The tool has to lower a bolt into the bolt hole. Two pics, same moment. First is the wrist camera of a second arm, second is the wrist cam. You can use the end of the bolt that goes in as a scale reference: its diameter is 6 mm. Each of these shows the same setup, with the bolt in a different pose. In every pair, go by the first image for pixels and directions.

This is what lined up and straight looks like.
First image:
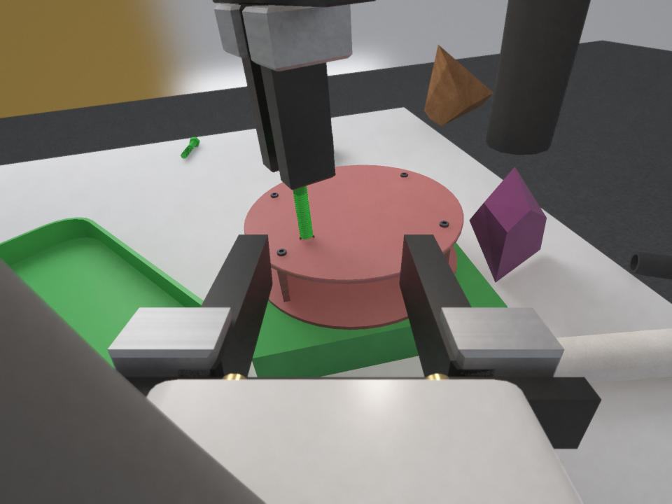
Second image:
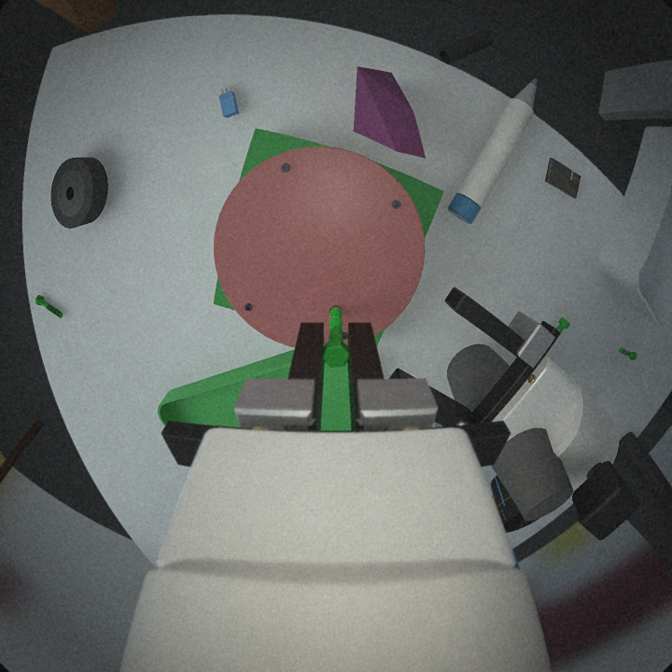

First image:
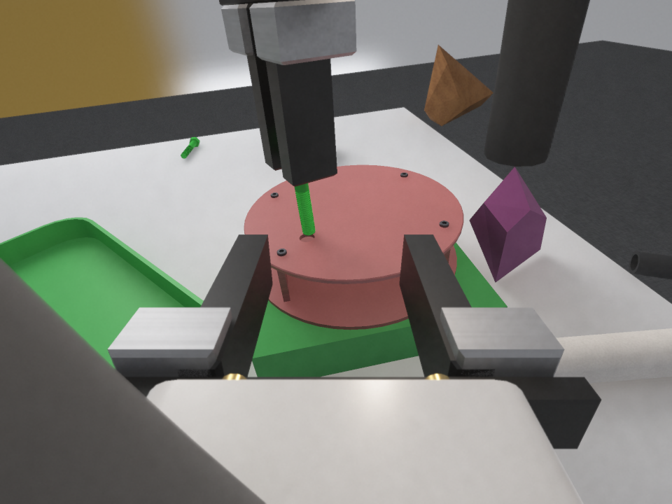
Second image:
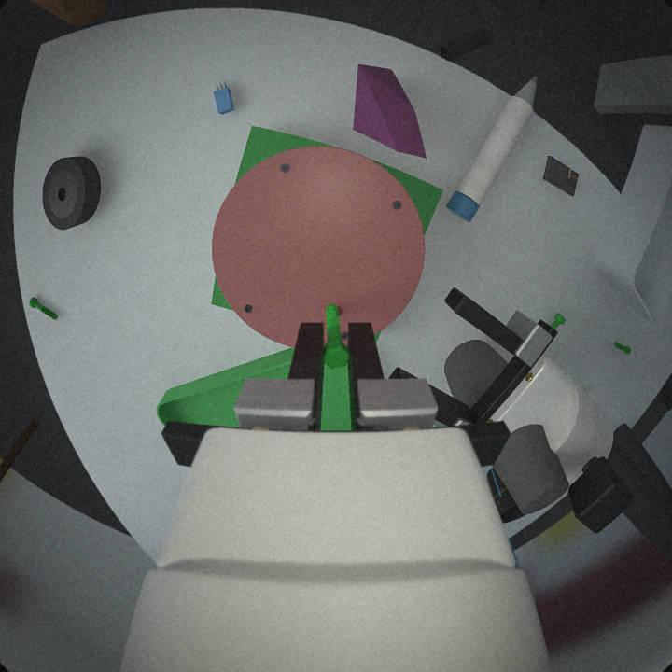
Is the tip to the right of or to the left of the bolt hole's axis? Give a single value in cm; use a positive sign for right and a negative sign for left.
0.1

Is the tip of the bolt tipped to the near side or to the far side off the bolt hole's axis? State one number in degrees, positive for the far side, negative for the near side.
2

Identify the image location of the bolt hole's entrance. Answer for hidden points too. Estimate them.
x=307, y=237

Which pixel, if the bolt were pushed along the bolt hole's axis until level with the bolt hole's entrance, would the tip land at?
x=309, y=233

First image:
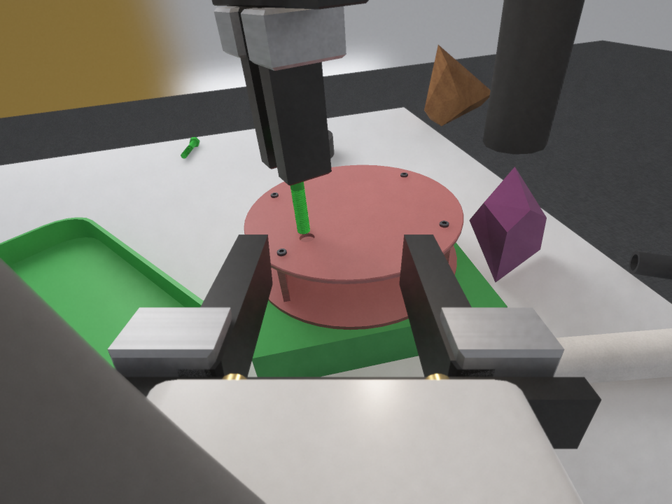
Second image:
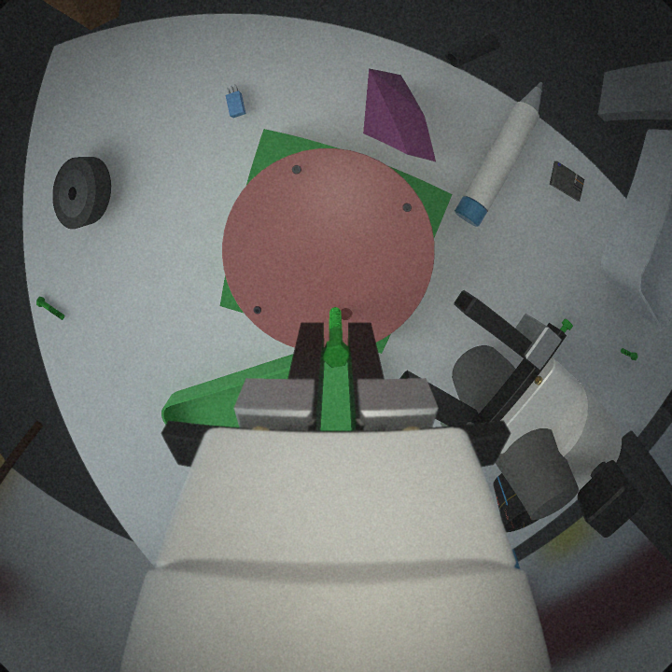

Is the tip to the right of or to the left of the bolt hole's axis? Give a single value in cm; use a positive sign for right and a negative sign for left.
-0.1

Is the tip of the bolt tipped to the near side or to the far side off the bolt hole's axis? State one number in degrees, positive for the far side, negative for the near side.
0

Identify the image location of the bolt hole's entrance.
x=307, y=237

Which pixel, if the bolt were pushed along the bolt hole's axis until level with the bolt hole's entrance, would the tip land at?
x=303, y=231
